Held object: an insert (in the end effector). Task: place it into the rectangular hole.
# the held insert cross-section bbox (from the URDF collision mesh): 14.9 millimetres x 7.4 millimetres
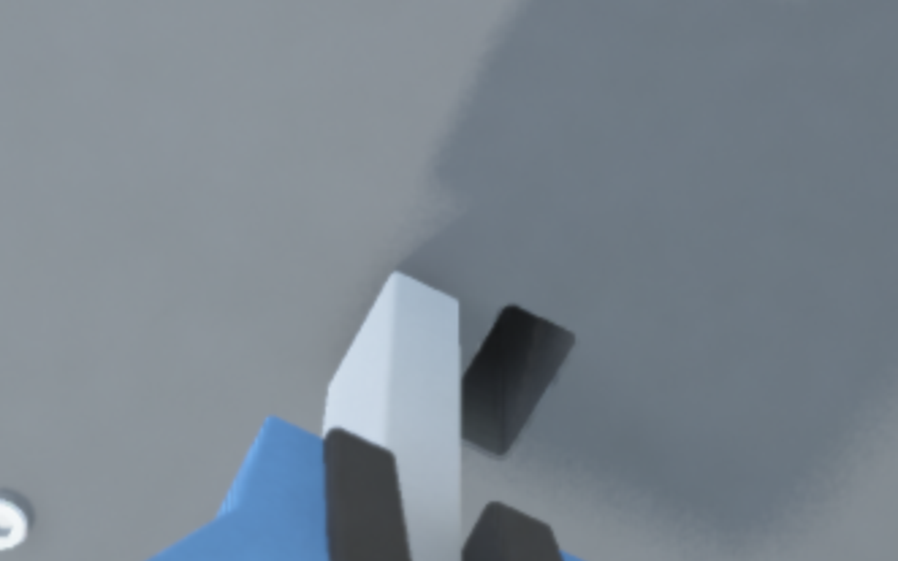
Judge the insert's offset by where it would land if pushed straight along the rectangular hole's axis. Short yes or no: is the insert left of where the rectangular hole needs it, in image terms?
Yes
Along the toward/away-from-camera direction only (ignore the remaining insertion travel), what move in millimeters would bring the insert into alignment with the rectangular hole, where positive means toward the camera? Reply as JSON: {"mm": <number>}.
{"mm": -4.3}
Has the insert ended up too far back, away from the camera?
No
